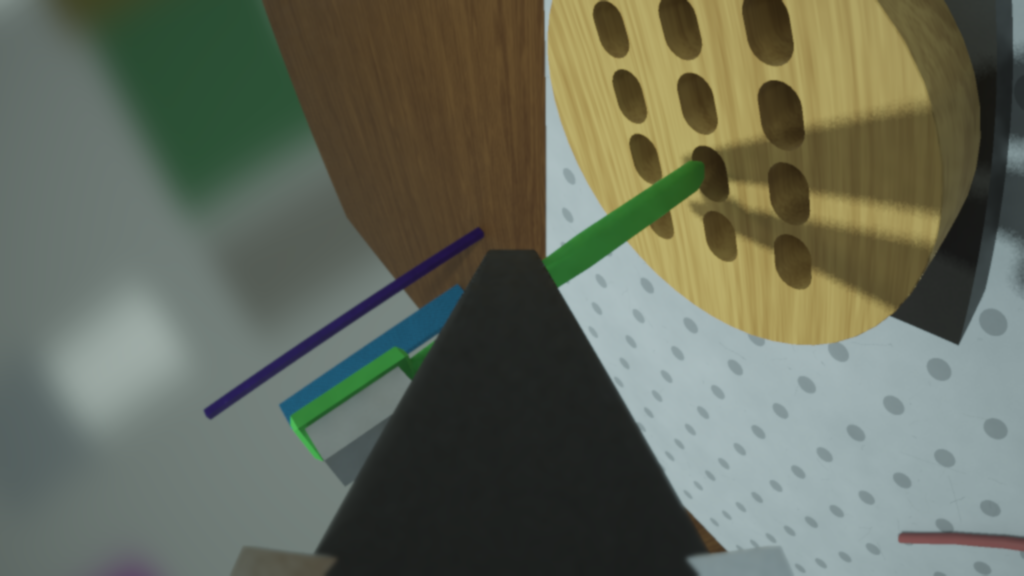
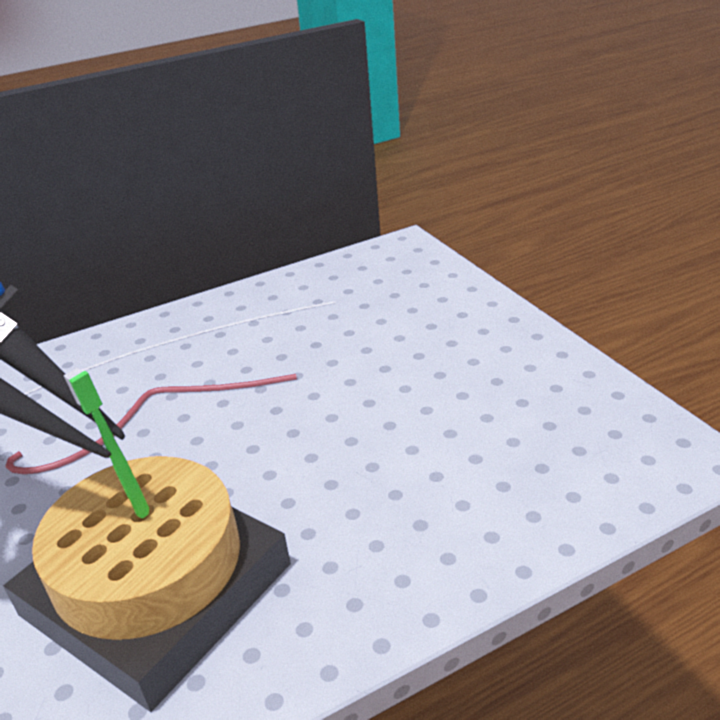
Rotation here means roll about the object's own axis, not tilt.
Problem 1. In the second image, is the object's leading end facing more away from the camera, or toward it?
away
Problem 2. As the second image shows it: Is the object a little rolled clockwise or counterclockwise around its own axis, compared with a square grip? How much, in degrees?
clockwise, 7.0 degrees
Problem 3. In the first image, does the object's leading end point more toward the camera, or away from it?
away
